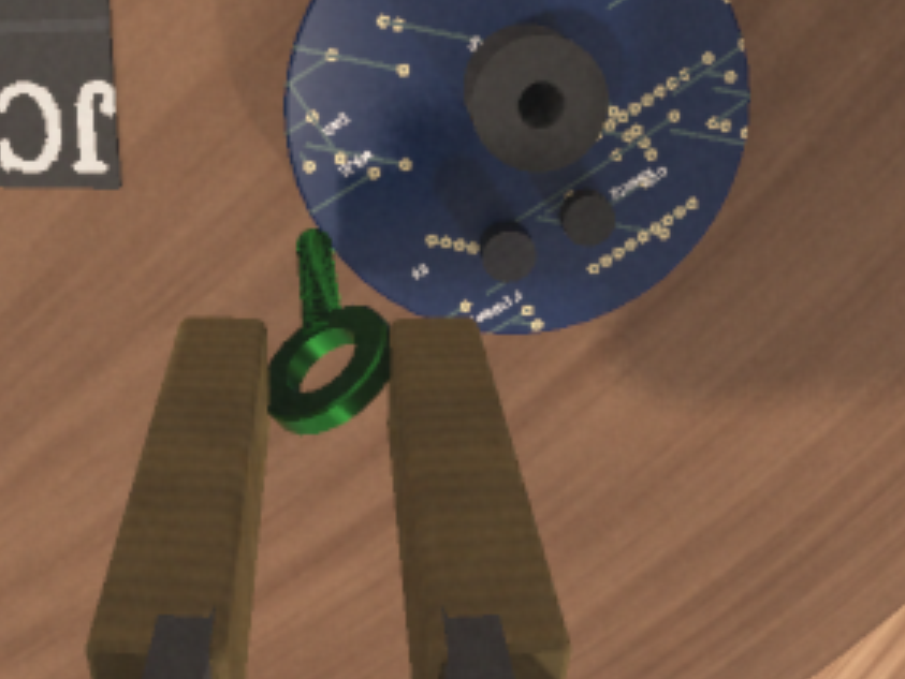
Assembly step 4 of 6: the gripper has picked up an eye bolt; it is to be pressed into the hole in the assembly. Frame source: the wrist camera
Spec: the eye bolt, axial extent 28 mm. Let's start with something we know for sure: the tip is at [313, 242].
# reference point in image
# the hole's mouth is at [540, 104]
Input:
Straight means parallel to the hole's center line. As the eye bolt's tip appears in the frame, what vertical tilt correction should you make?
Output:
Tip tilted down
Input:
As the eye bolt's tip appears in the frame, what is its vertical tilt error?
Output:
Tip tilted up
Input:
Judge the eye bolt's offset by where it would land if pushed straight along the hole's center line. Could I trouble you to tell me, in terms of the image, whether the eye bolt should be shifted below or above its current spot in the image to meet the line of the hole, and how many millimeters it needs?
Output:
Above, 15.6 mm
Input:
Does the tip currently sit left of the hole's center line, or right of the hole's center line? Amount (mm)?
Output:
Left, 24.5 mm
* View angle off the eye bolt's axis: 33°
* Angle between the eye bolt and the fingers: 10°
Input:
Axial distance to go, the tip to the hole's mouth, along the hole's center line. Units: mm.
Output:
Can't tell exactly from nearly end-on: roughly 0 to 7 mm. A side view would settle it.
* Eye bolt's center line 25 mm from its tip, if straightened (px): [290, 332]
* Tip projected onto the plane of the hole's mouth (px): [314, 240]
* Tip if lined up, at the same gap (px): [541, 105]
